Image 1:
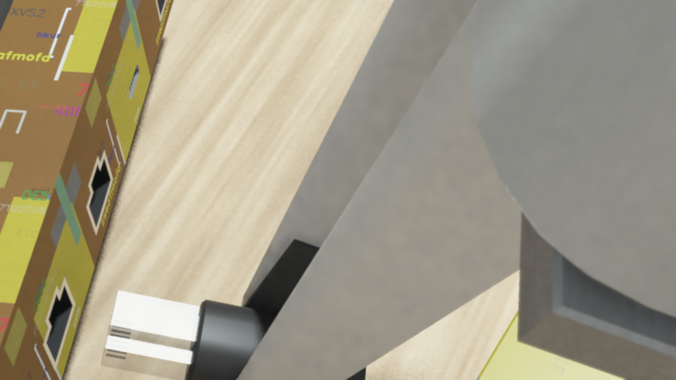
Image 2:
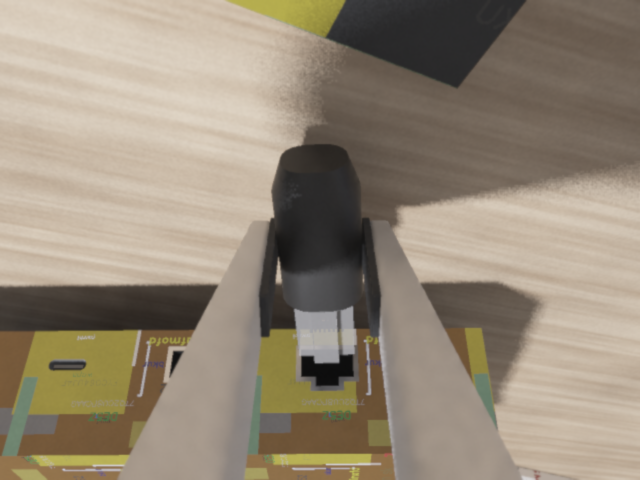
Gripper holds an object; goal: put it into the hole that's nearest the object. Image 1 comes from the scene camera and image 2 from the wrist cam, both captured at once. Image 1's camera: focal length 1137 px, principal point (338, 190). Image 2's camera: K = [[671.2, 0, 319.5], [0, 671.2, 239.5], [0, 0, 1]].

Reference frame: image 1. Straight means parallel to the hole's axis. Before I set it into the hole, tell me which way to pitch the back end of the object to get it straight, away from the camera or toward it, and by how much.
Toward the camera by 16°

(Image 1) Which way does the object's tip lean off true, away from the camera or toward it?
Toward

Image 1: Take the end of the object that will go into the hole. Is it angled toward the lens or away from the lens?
Toward the lens

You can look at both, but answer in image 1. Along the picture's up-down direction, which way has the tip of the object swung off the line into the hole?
Upward
